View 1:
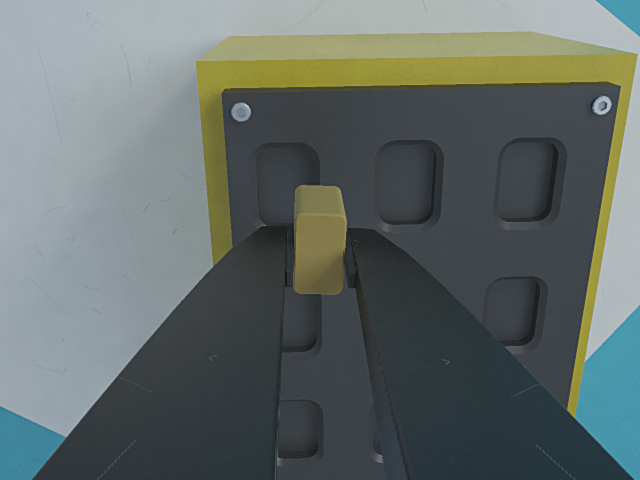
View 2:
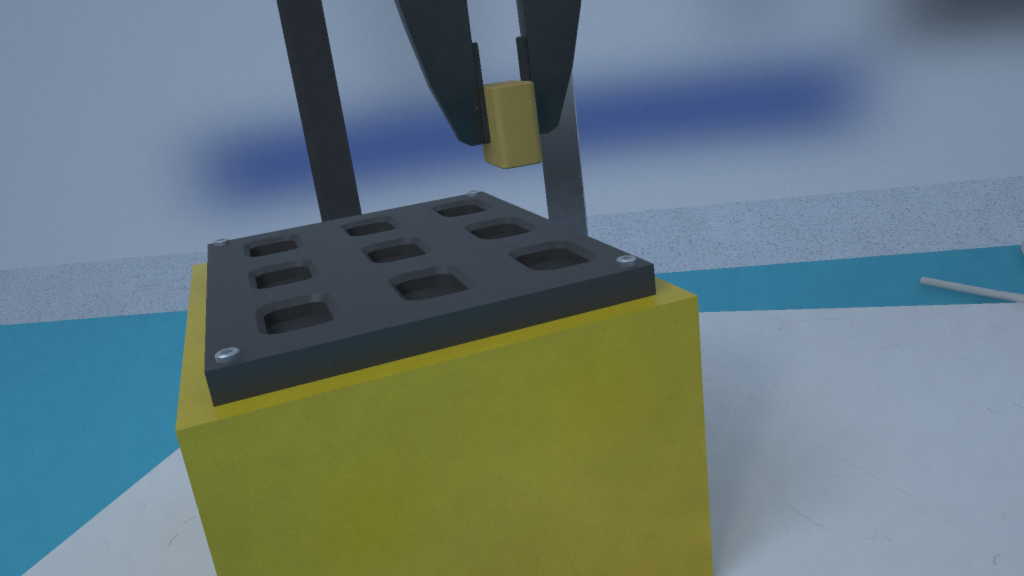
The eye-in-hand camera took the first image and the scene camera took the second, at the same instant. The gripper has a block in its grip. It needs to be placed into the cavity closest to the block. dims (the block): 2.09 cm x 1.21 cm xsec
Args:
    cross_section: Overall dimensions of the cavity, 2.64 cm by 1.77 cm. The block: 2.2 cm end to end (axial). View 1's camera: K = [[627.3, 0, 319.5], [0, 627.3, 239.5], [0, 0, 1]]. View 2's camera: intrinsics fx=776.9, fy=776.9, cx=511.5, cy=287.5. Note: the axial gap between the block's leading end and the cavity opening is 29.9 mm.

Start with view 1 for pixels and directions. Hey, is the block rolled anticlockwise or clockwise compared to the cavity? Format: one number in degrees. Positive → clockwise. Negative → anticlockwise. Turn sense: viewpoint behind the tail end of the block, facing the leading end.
+3
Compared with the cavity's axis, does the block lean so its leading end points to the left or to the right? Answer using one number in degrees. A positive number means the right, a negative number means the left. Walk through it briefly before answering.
Leading end at (316, 222)
20 mm back along its center line: (319, 251)
If it were straight, that would be at (319, 251)
The difference has a component of 0.0 px to the right
At about 4.18 px/mm, that's 0.0 / 4.18 = 0.0 mm
Its tail end leans asin(0.0 / 20) = 0° that way
Answer: 0
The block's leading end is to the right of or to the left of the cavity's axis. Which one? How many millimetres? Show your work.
Leading end at (316, 222), cavity at (285, 190)
Gap along the axis ≈ 29.9 mm
Pushed straight in, it lands at (314, 188)
Its miss has a component of 28.7 px to the right
Scale that way ≈ 3.2 px/mm
Offset = 28.7 / 3.2 = 9.0 mm
Answer: right, 9.0 mm
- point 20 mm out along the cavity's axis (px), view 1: (284, 211)
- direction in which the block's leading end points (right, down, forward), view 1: [-0.03, -0.38, 0.92]
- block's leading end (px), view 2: (512, 162)
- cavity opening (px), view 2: (551, 254)
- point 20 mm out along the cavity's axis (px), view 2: (544, 190)
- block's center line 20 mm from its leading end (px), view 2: (503, 91)
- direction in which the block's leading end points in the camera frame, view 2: [0.12, 0.94, 0.30]
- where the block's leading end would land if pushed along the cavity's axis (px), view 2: (525, 261)
